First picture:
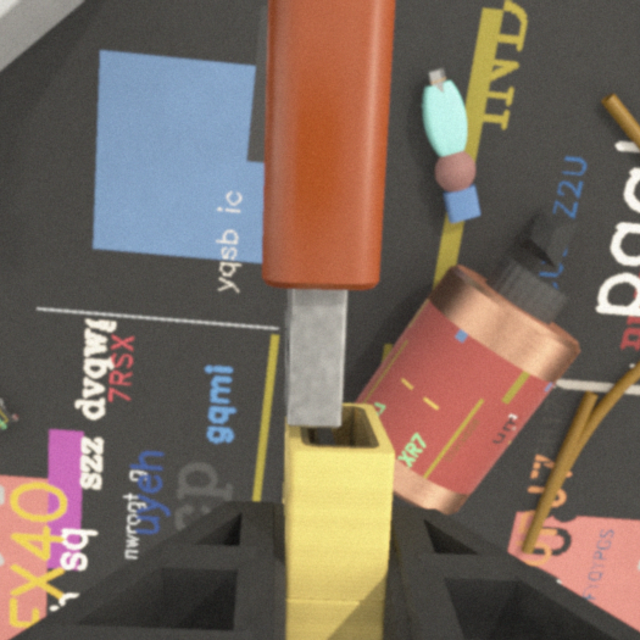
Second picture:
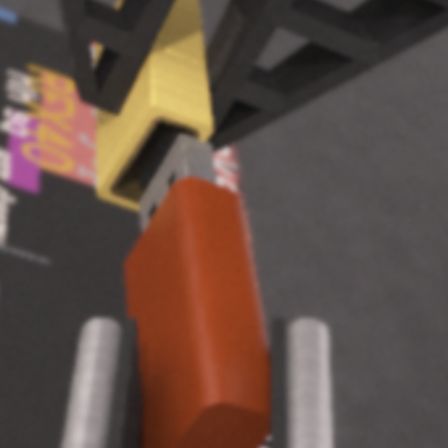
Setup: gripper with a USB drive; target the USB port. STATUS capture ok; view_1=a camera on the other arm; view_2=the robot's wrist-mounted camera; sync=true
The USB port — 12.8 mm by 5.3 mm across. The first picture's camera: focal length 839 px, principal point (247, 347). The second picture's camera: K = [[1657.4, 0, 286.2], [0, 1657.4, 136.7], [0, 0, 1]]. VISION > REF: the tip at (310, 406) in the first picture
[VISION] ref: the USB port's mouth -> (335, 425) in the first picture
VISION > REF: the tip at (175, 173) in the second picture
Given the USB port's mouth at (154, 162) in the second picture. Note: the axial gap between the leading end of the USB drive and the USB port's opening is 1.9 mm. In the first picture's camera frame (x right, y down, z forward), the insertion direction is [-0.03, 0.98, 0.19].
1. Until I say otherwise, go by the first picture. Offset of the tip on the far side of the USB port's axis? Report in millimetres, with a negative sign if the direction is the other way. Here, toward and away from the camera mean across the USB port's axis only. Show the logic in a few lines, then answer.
The first picture: tip at (310, 406), USB port at (335, 425)
The second picture: tip at (175, 173), USB port at (154, 162)
Let g be the gap along the axis, d the offset away from the first picture's camera, and s the offset to the right in the first picture
s ≈ -2.4 mm
In the first picture it looks 1.6 mm out along the axis: 0.96 g + 0.27 d = 1.6
In the second picture it looks 2.5 mm across the axis (right is positive): -0.56 d - 0.83 s = 2.5
Solving: g = 1.9 mm, d = -0.9 mm
So: -0.9

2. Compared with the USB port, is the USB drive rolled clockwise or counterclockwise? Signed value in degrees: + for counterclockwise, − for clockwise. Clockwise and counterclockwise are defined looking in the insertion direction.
+1

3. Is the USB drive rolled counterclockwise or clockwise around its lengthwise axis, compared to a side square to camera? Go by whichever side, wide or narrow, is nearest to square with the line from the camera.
Counterclockwise

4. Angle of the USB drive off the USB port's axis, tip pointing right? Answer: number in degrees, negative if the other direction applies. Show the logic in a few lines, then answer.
Tip at (310, 406)
30 mm back along its center line: (324, 56)
If it were straight, that would be at (325, 58)
The difference has a component of 0.7 px left
At about 12.13 px/mm, that's 0.7 / 12.13 = 0.1 mm
Its tail end leans asin(0.1 / 30) = 0° that way
So: 0

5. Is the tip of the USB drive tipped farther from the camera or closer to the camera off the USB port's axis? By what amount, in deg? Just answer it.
3 deg farther

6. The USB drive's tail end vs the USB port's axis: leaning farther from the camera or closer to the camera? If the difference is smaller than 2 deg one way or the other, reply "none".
Closer

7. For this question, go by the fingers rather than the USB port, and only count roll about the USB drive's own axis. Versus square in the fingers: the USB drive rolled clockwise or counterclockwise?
Clockwise

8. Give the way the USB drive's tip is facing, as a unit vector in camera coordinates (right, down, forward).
[-0.02, 0.97, 0.24]

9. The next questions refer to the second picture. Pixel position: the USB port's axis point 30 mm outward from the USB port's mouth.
(164, 329)

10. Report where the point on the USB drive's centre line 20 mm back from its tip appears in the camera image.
(188, 276)

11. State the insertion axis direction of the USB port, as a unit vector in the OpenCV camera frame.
[-0.10, -0.61, 0.78]

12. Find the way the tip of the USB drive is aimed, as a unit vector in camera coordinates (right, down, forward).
[-0.13, -0.58, 0.80]

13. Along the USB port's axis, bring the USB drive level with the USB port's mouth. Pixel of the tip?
(174, 163)

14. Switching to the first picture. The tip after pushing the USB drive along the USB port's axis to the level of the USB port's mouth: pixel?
(309, 426)

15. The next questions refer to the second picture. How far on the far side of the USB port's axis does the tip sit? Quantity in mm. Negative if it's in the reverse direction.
+0.5

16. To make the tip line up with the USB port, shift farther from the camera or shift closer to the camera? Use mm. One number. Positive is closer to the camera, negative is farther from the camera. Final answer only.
+0.5
